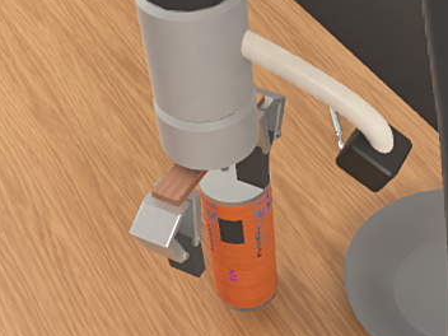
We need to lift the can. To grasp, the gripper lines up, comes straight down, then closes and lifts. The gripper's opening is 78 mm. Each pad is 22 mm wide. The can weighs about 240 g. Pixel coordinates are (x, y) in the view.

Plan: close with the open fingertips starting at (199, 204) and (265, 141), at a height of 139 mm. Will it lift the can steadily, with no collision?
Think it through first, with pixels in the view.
Way in: clear.
Between the pads: nothing. They close 5 mm short of it.
Answer: No.
